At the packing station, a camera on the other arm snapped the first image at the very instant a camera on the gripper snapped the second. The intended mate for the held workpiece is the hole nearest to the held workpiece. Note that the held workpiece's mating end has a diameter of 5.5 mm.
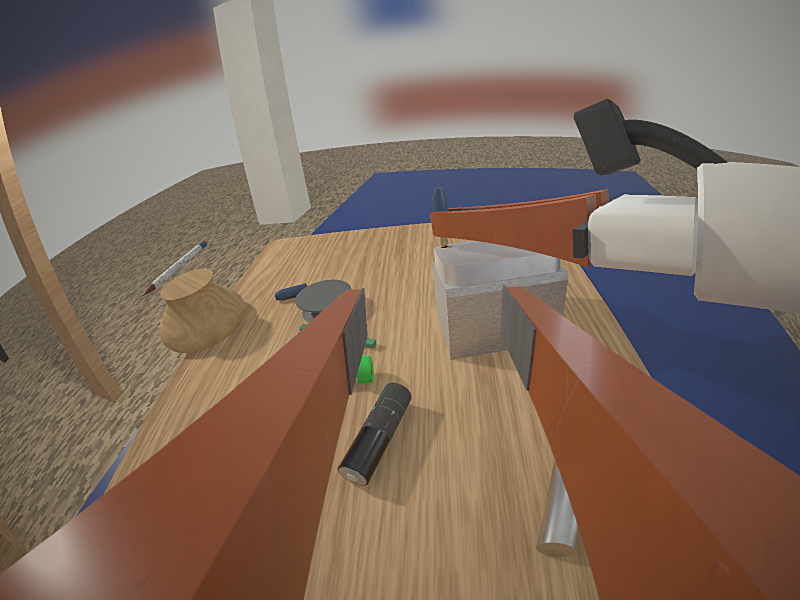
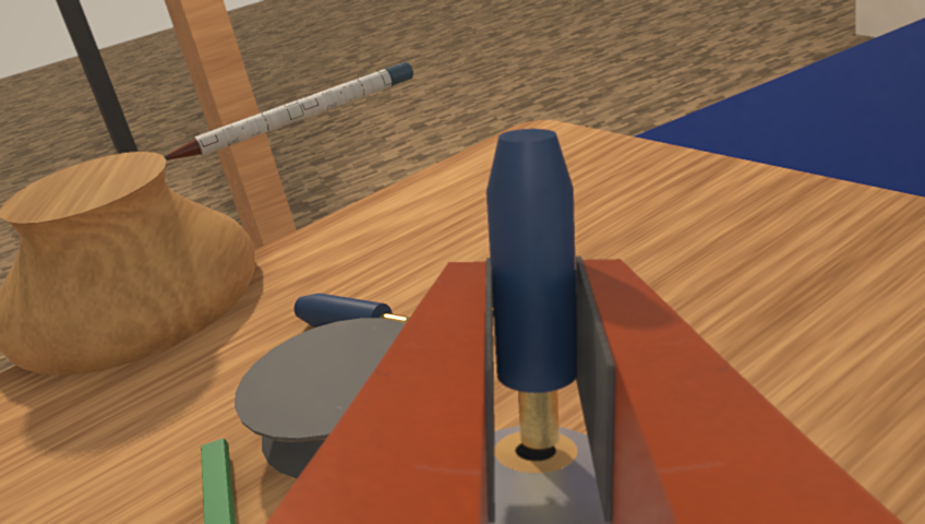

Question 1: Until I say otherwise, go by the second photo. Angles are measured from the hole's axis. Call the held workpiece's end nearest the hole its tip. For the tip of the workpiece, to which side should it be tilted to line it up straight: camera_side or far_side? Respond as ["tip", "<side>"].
["tip", "camera_side"]

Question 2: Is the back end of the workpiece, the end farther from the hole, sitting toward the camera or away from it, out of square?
Toward the camera

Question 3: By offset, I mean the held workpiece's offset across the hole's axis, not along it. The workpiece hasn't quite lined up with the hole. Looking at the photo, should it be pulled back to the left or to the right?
It should be pulled back to the left.

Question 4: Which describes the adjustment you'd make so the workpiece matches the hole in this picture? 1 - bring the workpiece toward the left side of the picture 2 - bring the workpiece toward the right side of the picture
1
